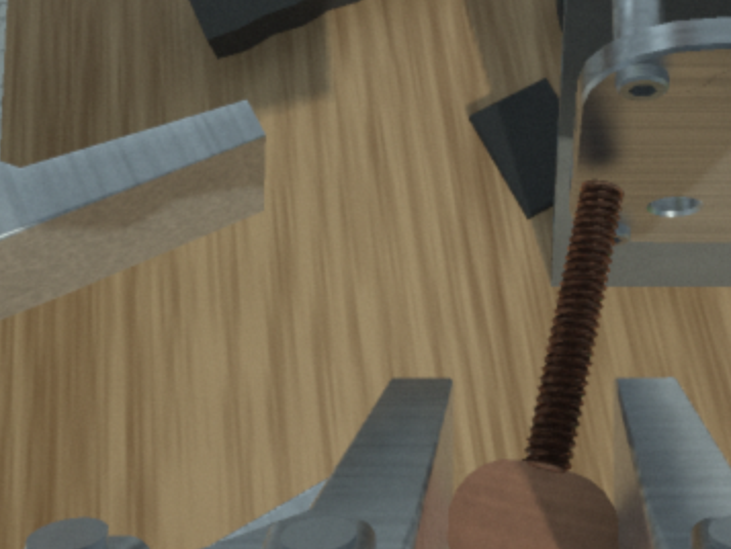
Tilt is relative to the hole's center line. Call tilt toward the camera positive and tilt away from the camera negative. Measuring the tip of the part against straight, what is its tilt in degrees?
-2°
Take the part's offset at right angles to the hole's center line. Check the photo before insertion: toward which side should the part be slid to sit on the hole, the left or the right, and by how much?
The right, 8 mm
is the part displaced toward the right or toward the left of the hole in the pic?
toward the left
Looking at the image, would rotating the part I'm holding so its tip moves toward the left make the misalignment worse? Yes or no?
No
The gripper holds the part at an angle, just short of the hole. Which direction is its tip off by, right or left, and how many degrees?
Right, 12 degrees
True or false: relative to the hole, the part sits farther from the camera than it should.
False
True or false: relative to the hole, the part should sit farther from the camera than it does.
True
